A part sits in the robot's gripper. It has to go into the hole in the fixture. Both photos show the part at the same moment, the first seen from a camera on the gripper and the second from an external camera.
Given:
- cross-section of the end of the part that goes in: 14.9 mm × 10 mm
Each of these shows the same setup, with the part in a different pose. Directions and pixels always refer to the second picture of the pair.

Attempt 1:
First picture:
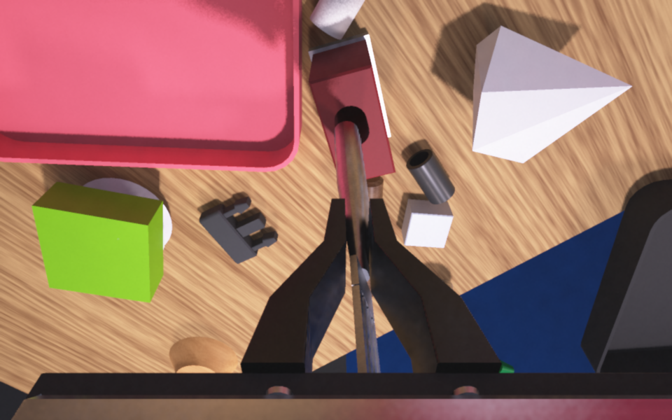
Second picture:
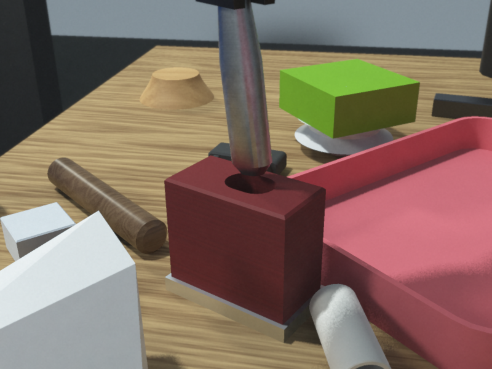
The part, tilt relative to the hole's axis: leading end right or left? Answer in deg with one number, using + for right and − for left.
6
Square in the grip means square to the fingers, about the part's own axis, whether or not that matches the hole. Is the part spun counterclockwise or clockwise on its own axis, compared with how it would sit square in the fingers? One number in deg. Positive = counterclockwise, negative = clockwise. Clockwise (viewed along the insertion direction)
16
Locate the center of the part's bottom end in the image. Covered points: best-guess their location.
[253, 172]
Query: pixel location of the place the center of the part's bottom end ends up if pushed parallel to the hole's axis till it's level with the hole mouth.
[253, 180]

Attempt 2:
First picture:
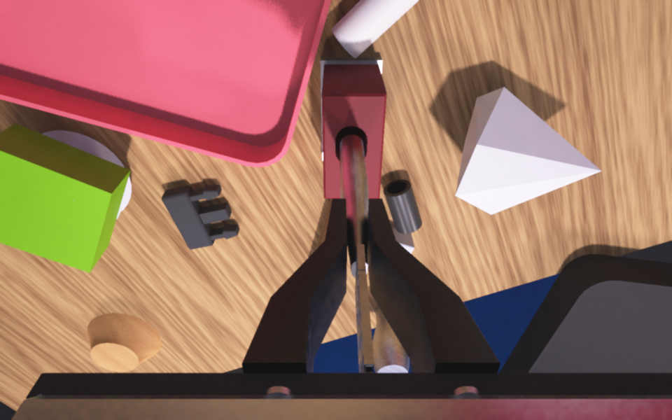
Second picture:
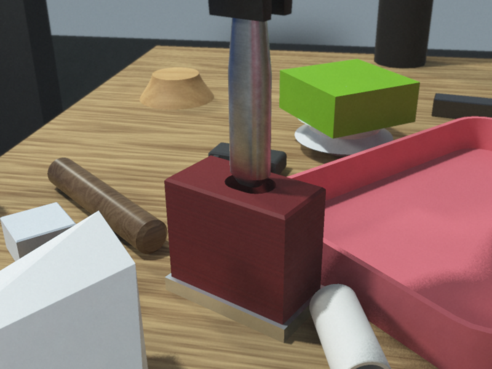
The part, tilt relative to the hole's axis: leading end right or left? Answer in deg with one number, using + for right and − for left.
0
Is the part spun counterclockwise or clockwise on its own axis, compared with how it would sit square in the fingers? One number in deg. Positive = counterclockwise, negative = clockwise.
0
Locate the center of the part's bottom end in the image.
[250, 182]
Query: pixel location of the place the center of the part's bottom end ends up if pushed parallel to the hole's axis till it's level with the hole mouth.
[250, 183]

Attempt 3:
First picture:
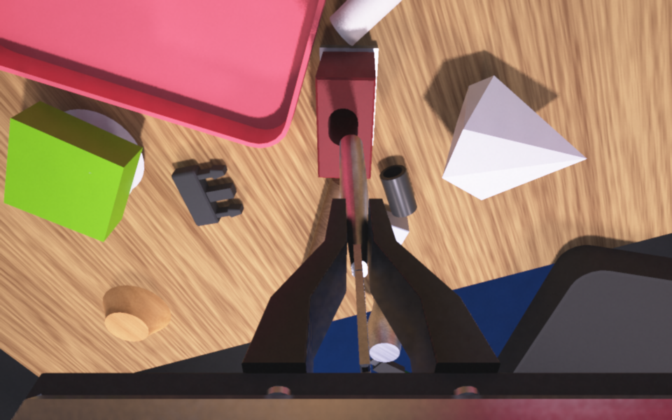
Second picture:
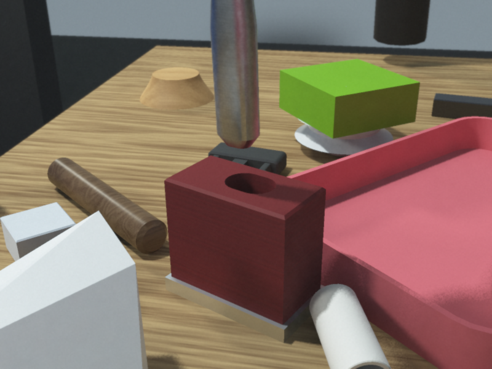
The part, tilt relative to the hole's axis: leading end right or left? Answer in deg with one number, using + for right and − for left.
2
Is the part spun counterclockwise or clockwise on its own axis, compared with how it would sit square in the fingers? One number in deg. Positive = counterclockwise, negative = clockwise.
6
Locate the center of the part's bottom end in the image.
[238, 144]
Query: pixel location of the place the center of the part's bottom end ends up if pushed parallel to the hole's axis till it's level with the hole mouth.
[239, 186]

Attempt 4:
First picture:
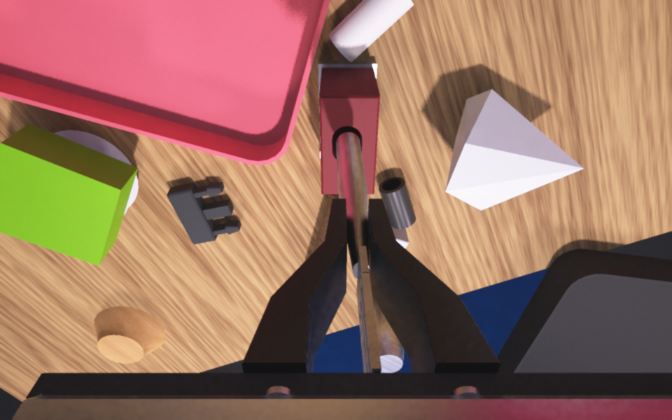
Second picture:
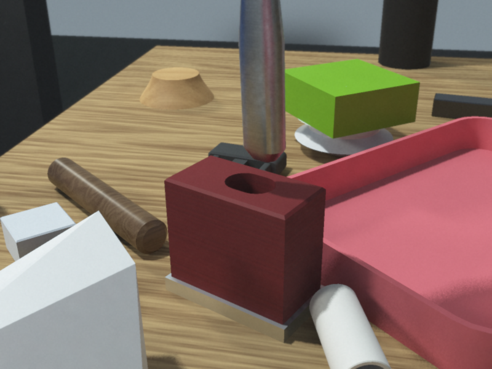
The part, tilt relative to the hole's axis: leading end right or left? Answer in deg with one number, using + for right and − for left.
2
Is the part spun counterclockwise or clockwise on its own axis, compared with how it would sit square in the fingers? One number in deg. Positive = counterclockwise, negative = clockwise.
0
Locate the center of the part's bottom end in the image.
[264, 157]
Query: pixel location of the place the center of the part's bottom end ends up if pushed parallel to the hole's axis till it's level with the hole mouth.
[264, 187]

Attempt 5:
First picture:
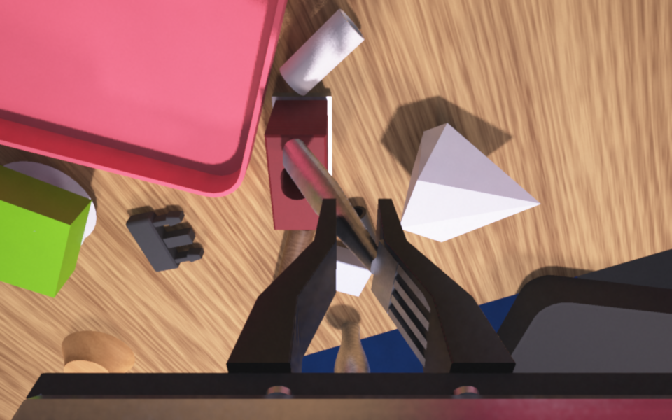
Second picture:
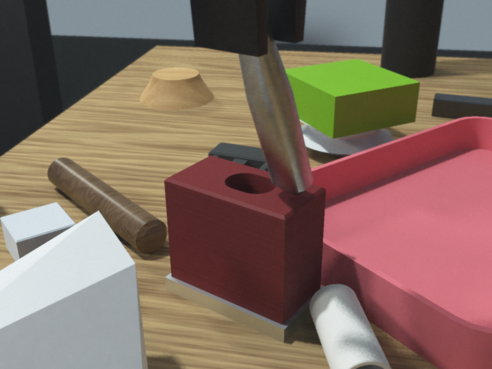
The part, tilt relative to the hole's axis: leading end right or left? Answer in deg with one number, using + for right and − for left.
12
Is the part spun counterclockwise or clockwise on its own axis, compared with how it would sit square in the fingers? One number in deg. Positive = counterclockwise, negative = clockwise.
-5
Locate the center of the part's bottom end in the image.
[294, 187]
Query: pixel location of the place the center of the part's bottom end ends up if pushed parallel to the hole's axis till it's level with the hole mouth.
[293, 194]

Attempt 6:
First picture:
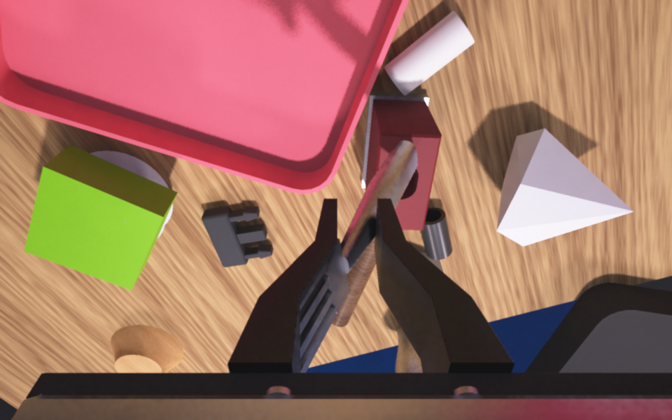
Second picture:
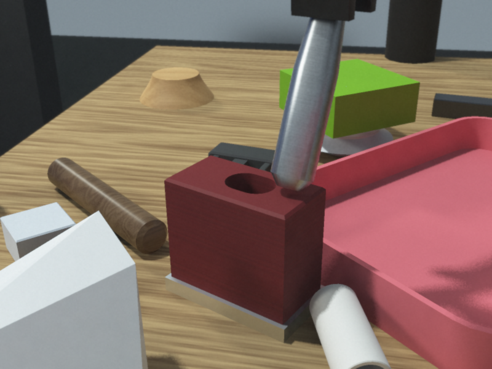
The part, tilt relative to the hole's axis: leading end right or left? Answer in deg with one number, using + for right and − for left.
-12
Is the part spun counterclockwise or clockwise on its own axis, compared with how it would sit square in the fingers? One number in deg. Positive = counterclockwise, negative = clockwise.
10
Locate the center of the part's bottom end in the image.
[289, 187]
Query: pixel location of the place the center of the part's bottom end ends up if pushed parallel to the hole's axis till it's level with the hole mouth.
[289, 194]
